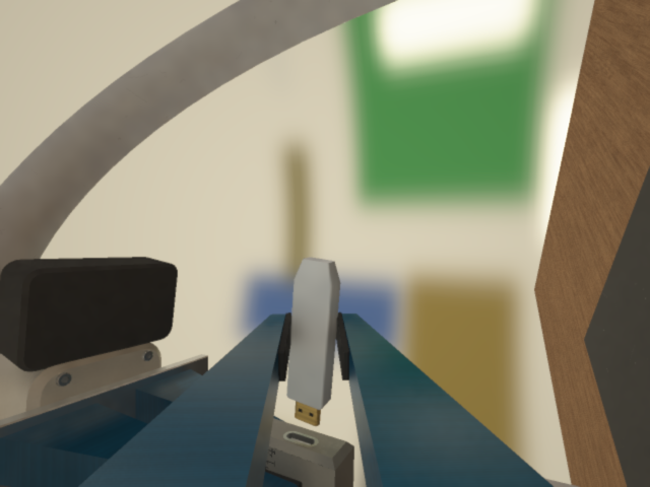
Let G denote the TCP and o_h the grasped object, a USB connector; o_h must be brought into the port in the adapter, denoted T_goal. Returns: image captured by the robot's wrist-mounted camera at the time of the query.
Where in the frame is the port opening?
[300, 438]
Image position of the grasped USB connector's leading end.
[307, 420]
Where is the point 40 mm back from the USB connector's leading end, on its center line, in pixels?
[316, 289]
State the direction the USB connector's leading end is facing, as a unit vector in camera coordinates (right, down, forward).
[-0.07, 0.99, 0.12]
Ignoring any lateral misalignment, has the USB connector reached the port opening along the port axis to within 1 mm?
no
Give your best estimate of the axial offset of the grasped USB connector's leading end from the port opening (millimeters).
3.6 mm
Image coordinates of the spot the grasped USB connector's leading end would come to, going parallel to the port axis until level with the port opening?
[306, 433]
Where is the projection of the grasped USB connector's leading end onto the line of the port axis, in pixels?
[300, 426]
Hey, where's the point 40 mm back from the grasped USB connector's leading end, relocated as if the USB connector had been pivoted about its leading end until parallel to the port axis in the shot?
[310, 285]
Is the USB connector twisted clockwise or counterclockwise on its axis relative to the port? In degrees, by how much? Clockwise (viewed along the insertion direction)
counterclockwise, 2 degrees
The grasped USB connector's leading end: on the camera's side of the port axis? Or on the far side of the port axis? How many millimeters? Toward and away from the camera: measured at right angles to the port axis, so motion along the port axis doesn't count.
far side, 3.1 mm
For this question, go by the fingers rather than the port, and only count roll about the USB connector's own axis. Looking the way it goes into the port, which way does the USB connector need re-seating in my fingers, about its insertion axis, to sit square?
Counterclockwise
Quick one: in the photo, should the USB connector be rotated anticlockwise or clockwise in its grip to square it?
It should be rotated anticlockwise in its grip.
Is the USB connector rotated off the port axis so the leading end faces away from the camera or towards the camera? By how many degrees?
away, 8 degrees
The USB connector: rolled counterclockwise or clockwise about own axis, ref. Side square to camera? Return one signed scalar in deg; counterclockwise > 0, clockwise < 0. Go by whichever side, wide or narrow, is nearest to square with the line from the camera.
-27
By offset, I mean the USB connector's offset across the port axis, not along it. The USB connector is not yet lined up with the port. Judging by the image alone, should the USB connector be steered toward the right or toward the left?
Toward the left
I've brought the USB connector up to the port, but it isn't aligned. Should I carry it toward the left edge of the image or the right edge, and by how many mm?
The left edge, 1.7 mm
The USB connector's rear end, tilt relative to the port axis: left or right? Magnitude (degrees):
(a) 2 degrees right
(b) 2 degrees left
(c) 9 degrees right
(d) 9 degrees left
a
